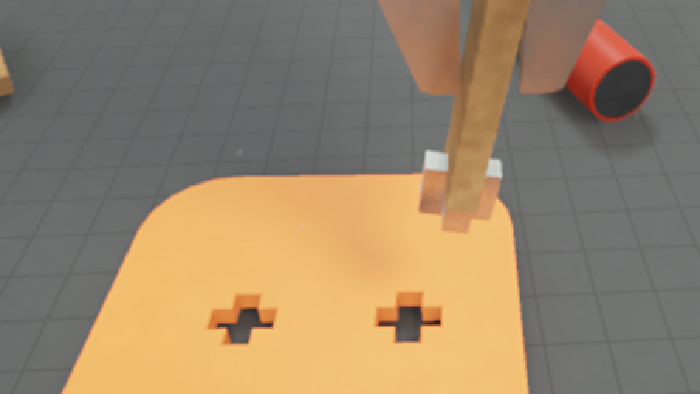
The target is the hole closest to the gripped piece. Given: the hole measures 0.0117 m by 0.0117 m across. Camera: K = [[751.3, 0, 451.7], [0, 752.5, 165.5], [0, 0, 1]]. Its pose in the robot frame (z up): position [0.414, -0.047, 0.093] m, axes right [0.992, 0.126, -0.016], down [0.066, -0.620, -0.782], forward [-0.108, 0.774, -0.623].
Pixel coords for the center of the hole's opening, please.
(408, 315)

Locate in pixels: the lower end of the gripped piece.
(454, 208)

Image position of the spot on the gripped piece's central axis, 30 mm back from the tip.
(491, 34)

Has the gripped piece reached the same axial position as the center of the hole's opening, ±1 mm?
No

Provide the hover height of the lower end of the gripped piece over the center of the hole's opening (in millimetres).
28 mm

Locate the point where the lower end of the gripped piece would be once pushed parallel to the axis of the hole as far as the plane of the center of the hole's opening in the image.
(456, 328)

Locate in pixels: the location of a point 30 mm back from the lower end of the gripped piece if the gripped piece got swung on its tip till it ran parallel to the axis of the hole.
(450, 32)

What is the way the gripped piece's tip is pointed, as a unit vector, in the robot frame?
[-0.17, -0.02, -0.98]

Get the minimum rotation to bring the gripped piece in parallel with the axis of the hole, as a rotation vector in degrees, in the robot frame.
[1, -10, 0]

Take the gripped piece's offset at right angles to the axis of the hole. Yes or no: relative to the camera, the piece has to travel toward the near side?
No

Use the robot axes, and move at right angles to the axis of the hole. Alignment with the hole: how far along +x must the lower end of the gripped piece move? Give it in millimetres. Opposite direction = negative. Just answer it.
-9

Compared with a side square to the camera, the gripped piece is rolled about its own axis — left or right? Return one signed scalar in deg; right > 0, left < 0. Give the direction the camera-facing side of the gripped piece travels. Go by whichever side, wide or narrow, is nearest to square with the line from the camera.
+8

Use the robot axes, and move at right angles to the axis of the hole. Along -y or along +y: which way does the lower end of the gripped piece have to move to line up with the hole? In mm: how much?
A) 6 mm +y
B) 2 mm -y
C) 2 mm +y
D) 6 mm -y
C

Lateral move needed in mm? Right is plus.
-8 mm

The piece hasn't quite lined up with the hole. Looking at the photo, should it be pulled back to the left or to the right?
It should be pulled back to the left.

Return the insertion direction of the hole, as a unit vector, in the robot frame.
[0.00, 0.00, -1.00]

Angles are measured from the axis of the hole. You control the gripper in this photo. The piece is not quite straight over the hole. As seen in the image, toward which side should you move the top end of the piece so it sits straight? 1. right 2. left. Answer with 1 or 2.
2

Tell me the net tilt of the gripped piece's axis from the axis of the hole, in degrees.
10 degrees
